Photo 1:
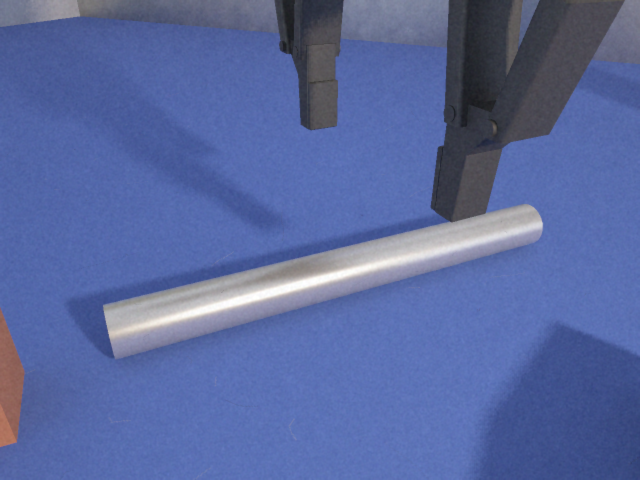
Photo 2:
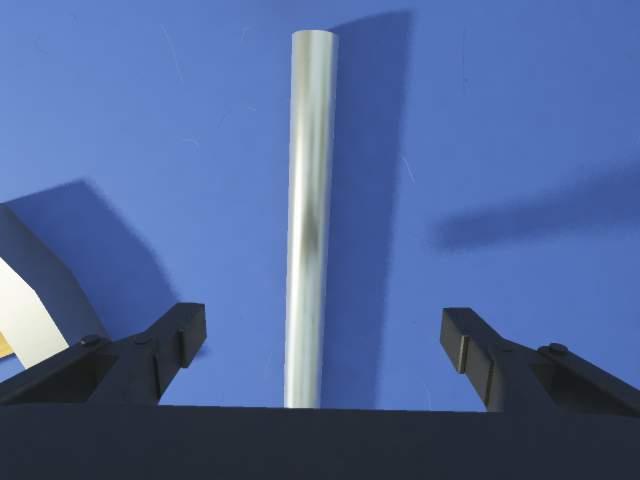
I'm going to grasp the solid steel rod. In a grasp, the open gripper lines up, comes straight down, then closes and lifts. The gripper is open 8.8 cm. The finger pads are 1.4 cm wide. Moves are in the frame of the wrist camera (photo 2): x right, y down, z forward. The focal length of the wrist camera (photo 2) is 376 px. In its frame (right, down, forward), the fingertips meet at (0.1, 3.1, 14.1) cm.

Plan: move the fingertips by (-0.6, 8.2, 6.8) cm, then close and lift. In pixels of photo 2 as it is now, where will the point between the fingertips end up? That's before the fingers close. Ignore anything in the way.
(310, 442)

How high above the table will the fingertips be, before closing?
0.6 cm

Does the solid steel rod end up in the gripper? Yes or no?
No

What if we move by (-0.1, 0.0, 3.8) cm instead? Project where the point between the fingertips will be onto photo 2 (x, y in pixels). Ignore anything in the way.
(319, 304)

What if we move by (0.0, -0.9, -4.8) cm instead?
(324, 328)

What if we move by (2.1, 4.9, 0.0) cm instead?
(378, 452)

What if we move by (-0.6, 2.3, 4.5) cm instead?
(311, 348)
